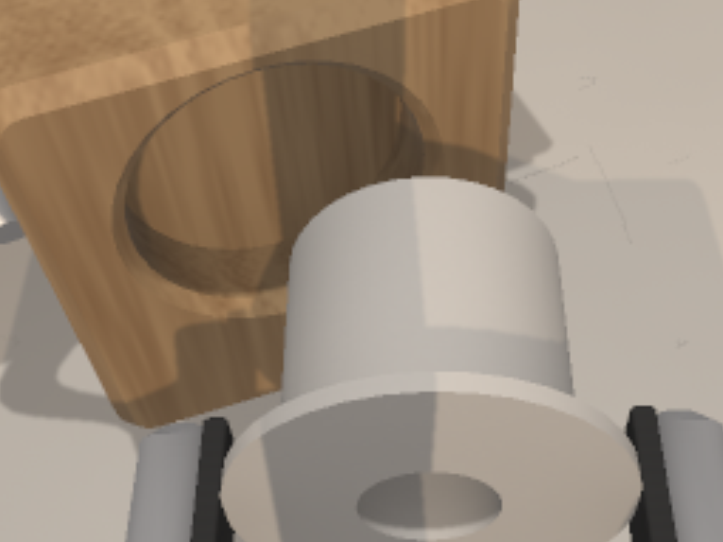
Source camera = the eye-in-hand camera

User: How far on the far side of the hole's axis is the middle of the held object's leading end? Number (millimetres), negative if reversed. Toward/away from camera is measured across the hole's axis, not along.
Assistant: 5.4
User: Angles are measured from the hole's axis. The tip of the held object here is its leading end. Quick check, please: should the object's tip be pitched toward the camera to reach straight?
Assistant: Yes
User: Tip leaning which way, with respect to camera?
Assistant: Away from the camera.
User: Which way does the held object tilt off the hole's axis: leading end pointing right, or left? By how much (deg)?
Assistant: Right, 18°
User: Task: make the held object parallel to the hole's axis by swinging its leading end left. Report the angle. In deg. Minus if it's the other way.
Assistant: 18
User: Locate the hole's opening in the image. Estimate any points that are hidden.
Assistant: [283, 205]
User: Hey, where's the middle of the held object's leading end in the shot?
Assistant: [423, 275]
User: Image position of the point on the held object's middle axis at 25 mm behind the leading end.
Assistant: [428, 469]
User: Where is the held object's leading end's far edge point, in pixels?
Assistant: [446, 352]
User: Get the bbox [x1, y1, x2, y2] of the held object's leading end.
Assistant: [289, 177, 558, 354]
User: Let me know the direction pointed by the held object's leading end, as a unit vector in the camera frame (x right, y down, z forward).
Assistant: [0.01, -0.85, 0.52]
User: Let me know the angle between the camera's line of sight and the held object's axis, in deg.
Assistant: 50°
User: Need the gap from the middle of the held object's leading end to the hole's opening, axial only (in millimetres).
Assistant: 12.7 mm
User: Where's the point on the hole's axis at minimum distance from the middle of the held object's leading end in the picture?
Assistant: [314, 288]
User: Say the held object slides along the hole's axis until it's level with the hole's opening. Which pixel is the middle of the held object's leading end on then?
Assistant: [387, 195]
